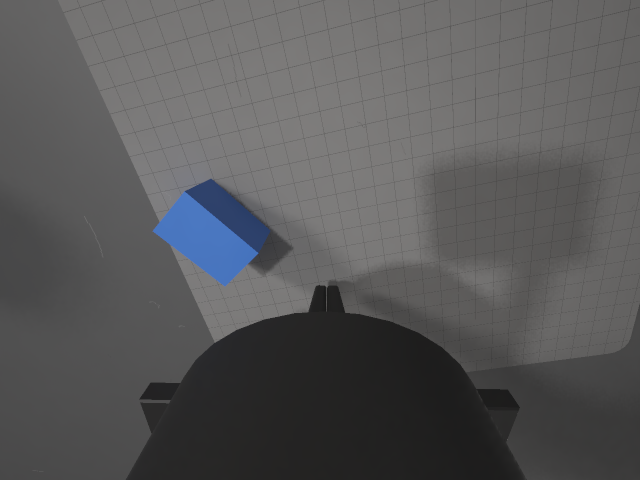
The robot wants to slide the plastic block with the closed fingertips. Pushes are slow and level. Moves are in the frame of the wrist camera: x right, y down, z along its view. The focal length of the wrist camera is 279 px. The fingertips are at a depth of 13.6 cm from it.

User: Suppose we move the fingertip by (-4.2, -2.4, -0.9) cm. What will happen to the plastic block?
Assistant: It slides along with almost no turn.

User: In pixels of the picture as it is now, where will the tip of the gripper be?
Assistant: (235, 240)

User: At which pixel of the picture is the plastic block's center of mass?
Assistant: (217, 230)

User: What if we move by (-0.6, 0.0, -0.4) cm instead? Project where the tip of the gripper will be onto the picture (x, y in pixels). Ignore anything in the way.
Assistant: (315, 292)
